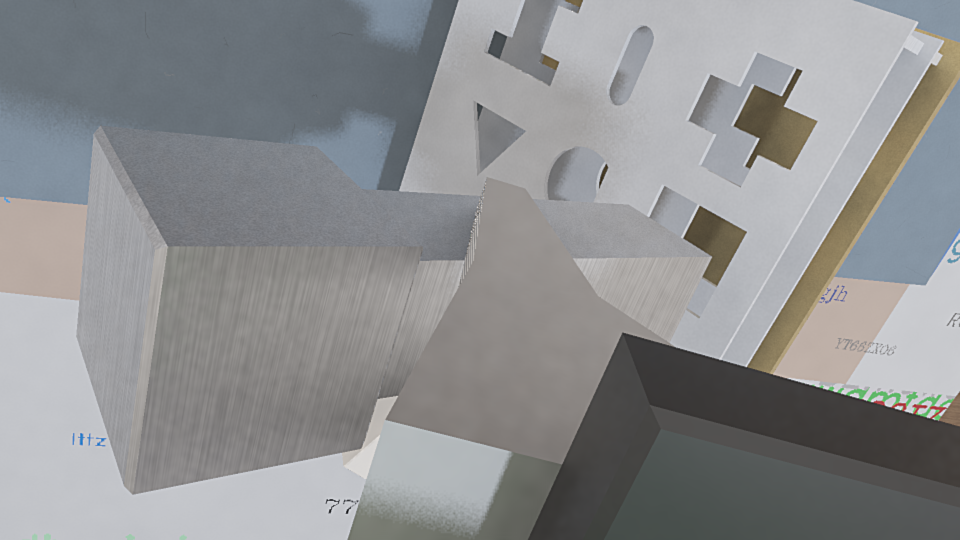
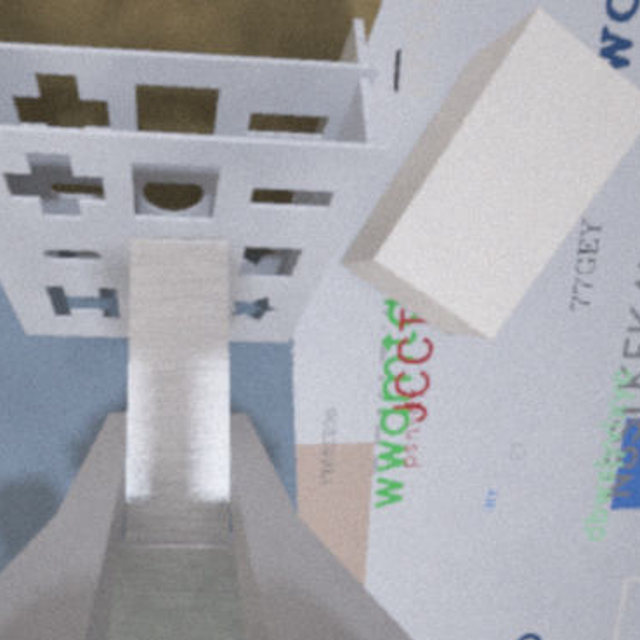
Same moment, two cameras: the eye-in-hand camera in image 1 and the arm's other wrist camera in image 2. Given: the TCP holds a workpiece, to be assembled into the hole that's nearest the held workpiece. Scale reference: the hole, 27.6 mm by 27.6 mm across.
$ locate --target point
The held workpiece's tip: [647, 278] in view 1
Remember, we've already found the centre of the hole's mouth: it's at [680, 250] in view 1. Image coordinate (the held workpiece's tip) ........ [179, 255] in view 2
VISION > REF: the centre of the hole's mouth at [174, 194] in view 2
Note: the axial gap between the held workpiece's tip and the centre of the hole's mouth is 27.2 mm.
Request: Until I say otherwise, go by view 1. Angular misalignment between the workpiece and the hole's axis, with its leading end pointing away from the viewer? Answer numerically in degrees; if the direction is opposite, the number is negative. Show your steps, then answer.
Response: If it were straight, the workpiece would be seen about 29° from end-on
It's seen about 38° from end-on
Its back end leans 38 - 29 = 9° away from the viewer, so its leading end points toward the viewer
Answer: -9
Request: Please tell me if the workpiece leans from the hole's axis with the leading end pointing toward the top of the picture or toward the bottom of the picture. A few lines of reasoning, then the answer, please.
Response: Leading end at [647, 278]
50 mm back along its center line: [494, 284]
If it were straight, that would be at [522, 305]
The difference has a component of 26.1 px toward the top of the picture
At about 5.0 px/mm, that's 26.1 / 5.0 = 5.2 mm
Its back end leans asin(5.2 / 50) = 6° that way, so its leading end points toward the bottom of the picture
Answer: Down
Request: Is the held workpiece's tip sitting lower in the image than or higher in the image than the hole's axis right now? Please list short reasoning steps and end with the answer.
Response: Leading end at [647, 278], hole at [680, 250]
Gap along the axis ≈ 27.2 mm
Pushed straight in, it lands at [696, 267]
Its miss has a component of 19.4 px toward the bottom of the picture
Scale that way ≈ 3.6 px/mm
Offset = 19.4 / 3.6 = 5.4 mm
Answer: Lower
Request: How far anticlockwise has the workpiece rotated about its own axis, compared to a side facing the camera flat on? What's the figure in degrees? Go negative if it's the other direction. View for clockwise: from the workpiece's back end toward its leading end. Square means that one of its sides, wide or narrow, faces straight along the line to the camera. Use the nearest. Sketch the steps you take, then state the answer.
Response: Across its leading end, its midline runs from [628, 321] to [668, 232]
Square to the camera, that would run from [650, 329] to [645, 226]
So it's rolled about 32° clockwise
Answer: -32
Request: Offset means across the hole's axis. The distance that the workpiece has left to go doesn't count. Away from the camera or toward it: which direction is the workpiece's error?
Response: Toward the camera.
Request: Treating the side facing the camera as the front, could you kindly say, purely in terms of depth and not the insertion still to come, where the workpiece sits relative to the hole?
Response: In front of it
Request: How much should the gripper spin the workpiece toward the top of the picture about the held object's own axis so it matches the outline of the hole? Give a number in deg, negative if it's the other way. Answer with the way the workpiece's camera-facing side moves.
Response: -2
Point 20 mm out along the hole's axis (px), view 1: [645, 257]
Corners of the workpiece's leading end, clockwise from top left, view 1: [631, 209], [709, 258], [664, 349], [595, 295]
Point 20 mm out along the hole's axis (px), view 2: [173, 247]
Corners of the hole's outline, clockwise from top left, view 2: [131, 162], [221, 166], [212, 222], [134, 219]
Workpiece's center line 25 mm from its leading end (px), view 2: [178, 335]
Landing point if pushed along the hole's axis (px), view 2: [180, 181]
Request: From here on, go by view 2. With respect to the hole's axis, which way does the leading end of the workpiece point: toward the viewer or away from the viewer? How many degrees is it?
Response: 10° toward
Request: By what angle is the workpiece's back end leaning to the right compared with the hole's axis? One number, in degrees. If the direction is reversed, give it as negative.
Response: +1
